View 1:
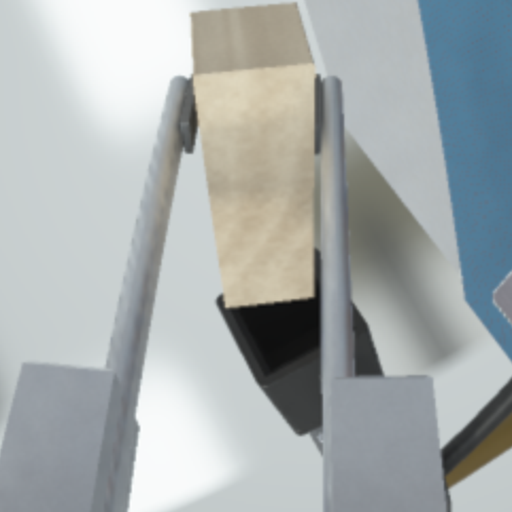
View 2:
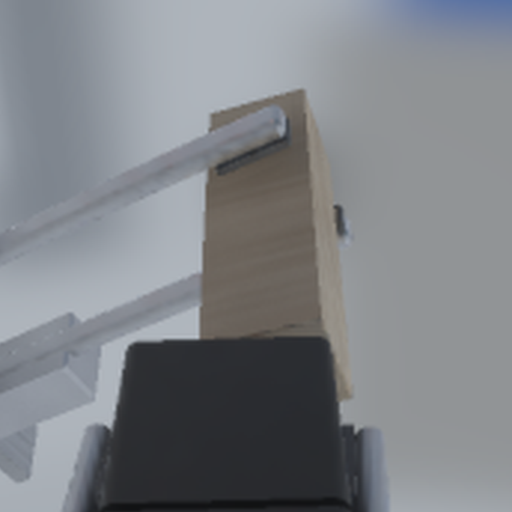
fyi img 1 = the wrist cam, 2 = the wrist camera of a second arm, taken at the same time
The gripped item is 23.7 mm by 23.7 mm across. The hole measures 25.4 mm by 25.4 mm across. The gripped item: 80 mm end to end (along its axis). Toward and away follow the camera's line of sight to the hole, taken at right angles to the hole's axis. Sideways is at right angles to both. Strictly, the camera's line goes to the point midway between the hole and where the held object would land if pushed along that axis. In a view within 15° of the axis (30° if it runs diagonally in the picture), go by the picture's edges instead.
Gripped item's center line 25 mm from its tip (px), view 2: [275, 285]

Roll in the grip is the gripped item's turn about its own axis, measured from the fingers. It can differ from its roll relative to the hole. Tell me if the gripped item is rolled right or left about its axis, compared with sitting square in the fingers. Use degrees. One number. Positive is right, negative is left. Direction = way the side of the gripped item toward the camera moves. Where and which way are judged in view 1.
10
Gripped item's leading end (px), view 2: [278, 374]
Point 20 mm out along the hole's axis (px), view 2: [232, 357]
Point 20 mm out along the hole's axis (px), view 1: [272, 281]

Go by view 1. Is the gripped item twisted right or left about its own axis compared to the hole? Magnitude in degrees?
17° left

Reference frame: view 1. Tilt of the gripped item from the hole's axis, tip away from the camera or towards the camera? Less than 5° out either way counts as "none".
none
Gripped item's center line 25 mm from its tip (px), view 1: [259, 211]
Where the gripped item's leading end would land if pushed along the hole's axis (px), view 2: [280, 419]
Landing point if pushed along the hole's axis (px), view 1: [275, 292]
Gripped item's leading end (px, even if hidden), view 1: [264, 269]
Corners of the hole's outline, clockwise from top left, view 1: [233, 301], [307, 262], [348, 325], [268, 368]

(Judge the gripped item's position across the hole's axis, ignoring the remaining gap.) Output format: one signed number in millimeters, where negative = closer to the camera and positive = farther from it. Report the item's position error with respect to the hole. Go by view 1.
8.8

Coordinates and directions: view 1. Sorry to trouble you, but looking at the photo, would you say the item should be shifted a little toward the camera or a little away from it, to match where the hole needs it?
toward
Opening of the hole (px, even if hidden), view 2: [231, 419]

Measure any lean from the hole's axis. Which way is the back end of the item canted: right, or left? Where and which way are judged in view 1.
It's canted right.

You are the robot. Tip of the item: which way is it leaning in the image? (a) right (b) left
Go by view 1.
b
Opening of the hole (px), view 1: [288, 313]

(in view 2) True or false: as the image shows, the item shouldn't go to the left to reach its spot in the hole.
False

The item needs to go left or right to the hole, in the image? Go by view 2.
Left
